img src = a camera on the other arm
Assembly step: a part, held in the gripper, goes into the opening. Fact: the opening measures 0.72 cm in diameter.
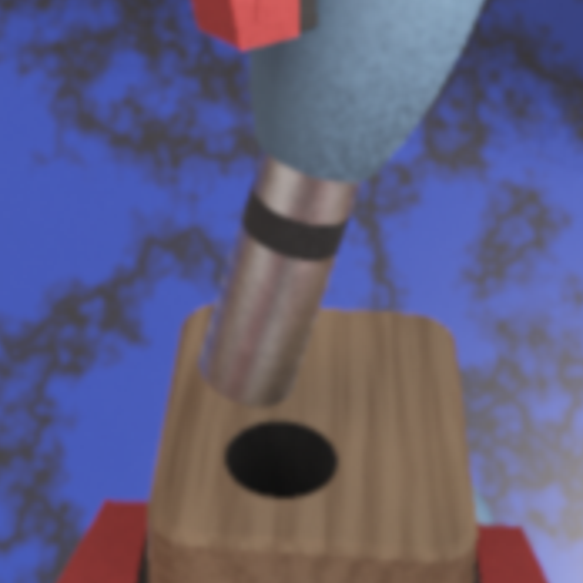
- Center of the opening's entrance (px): x=281, y=458
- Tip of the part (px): x=245, y=375
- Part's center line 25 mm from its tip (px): x=354, y=28
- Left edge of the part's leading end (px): x=197, y=363
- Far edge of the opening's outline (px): x=281, y=421
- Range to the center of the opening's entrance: 9.8 cm
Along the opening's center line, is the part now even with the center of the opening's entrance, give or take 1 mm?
No
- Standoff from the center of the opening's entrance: 6 mm
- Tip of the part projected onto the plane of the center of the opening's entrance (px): x=244, y=451
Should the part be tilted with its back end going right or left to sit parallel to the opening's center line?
Left
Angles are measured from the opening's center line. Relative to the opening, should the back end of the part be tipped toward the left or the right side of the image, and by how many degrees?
Toward the left side, 14.1 degrees
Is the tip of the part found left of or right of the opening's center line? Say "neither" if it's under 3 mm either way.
neither
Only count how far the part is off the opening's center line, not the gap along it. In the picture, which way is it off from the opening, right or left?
left
